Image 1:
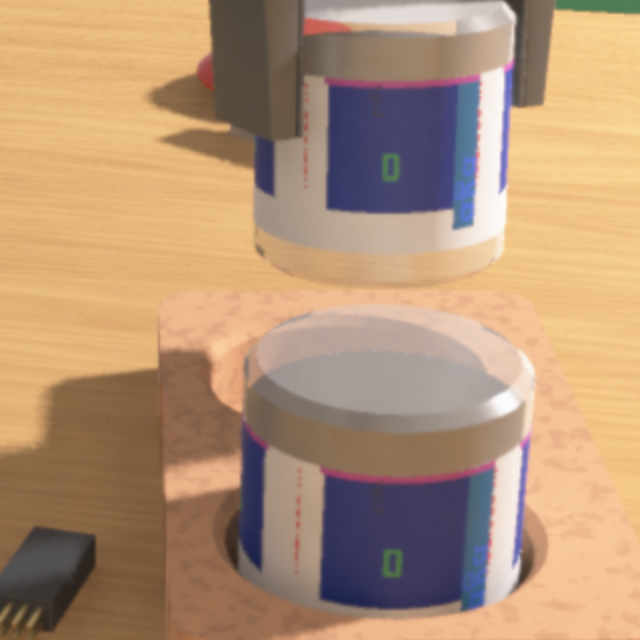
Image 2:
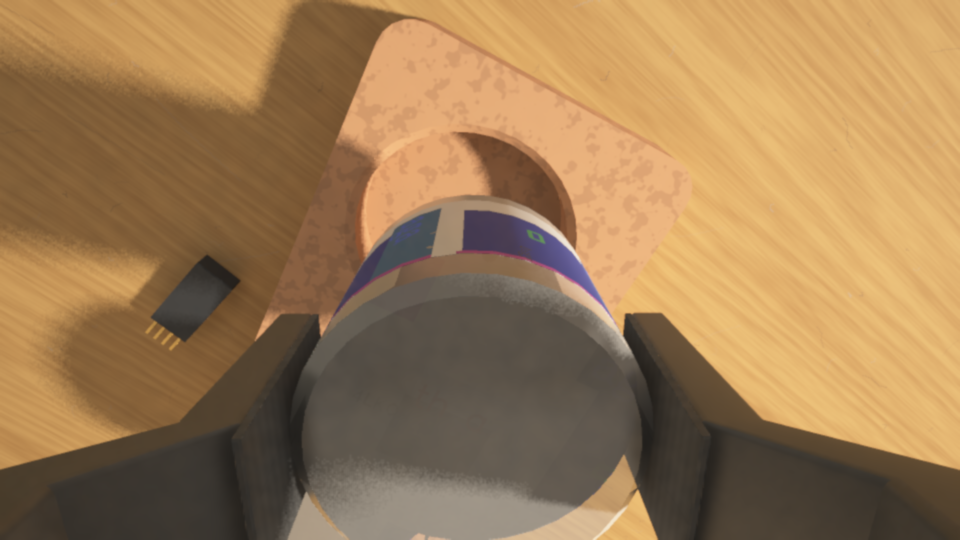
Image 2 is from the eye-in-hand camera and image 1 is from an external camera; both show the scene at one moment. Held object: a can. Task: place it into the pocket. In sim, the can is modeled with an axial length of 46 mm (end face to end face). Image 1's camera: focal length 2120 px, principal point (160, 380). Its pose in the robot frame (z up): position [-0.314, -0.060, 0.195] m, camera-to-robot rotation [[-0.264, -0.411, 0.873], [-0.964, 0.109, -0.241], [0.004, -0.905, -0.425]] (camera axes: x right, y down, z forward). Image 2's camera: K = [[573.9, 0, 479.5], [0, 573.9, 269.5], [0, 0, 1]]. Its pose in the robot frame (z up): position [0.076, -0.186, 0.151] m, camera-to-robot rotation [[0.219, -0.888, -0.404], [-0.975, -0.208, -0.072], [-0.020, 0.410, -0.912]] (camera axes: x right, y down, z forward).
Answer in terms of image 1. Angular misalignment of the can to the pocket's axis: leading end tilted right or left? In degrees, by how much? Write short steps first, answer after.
Leading end at (377, 255)
30 mm back along its center line: (381, 93)
If it were straight, that would be at (385, 97)
The difference has a component of 3.3 px left
At about 5.65 px/mm, that's 3.3 / 5.65 = 0.6 mm
Its rear end leans asin(0.6 / 30) = 1° that way, so its leading end points right
So: 1° right

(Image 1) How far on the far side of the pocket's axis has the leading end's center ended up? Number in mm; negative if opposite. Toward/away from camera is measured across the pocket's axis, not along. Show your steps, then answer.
Image 1: leading end at (377, 255), pocket at (343, 370)
Image 2: leading end at (472, 305), pocket at (460, 241)
Let g be the gap along the axis, d the offset away from image 1's camera, and s the offset to the right in image 1
s ≈ 5.2 mm
In image 1 it looks 21.3 mm out along the axis: 0.91 g + 0.42 d = 21.3
In image 2 it looks 12.1 mm out along the axis: 0.37 g - 0.84 d + 0.4 s = 12.1
Solving: g = 24.0 mm, d = -1.3 mm
So: -1.3

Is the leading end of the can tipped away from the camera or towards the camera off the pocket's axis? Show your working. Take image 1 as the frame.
If it were straight, the can would be seen about 68° from end-on
It's seen about 73° from end-on
Its rear end leans 73 - 68 = 5° away from the camera, so its leading end points towards the camera
So: Towards
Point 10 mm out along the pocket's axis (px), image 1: (345, 321)
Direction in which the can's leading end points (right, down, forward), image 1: [0.01, 0.94, 0.34]
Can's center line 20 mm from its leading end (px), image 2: (472, 352)
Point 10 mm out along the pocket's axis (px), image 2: (458, 258)
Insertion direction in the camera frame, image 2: [0.02, -0.41, 0.91]
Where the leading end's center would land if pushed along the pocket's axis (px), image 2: (475, 257)
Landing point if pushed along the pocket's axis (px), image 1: (371, 374)

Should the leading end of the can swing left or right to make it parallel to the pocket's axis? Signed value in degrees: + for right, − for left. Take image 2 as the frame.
1
